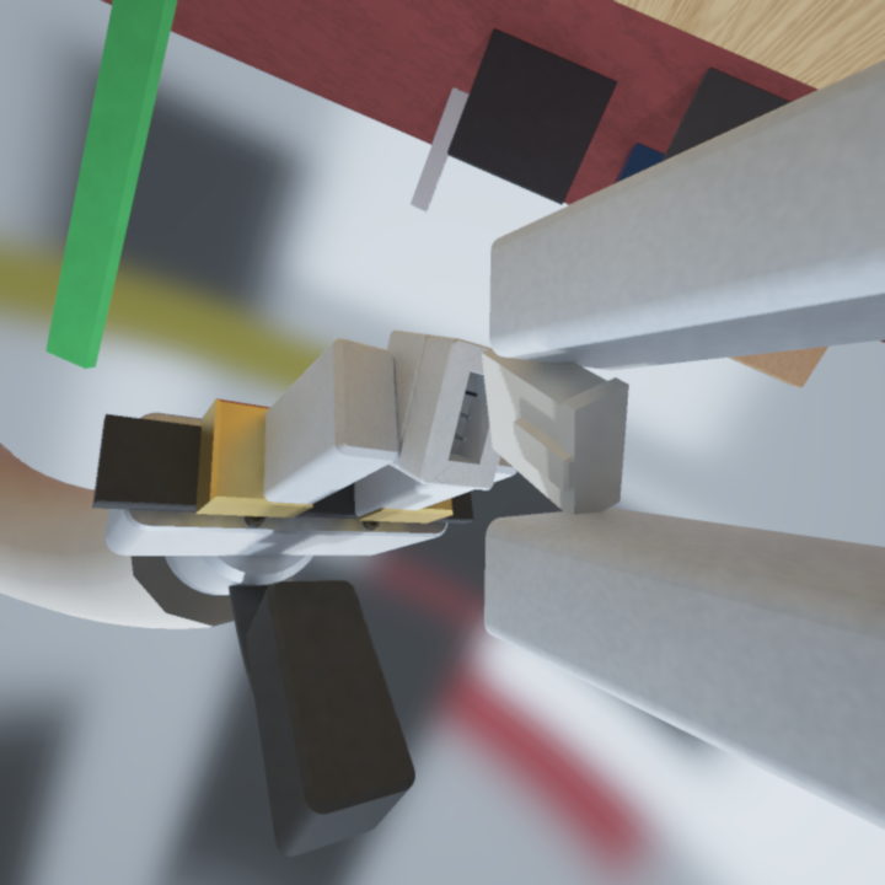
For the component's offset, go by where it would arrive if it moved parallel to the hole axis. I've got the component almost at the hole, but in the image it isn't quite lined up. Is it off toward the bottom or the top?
top

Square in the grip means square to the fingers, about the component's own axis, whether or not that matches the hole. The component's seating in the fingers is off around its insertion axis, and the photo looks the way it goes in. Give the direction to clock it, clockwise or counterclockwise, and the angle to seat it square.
clockwise, 27°

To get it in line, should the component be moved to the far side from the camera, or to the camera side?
To the far side from the camera, 10.8 mm.

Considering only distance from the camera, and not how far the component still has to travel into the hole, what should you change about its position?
Move it farther from the camera

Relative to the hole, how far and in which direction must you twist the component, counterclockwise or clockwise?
Twist it 34° clockwise.

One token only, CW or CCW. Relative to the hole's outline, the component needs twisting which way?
CW

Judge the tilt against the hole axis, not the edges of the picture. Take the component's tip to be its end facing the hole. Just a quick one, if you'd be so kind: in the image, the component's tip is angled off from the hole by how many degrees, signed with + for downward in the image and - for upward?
-15°
